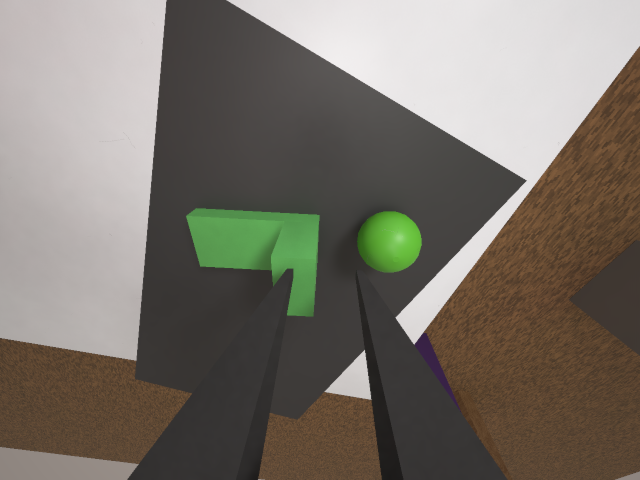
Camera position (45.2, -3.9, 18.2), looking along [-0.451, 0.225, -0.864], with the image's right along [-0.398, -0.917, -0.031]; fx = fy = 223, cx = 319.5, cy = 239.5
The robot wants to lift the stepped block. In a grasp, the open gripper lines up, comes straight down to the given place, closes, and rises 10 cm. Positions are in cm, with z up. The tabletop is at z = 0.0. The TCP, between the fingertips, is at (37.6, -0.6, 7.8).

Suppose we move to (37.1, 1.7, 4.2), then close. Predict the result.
It's held firmly, and lifts cleanly.

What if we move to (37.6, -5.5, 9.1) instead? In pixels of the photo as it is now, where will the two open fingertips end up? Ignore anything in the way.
(377, 259) and (453, 261)

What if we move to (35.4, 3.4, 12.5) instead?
(229, 387) and (303, 390)

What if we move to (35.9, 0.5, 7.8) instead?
(290, 295) and (348, 297)
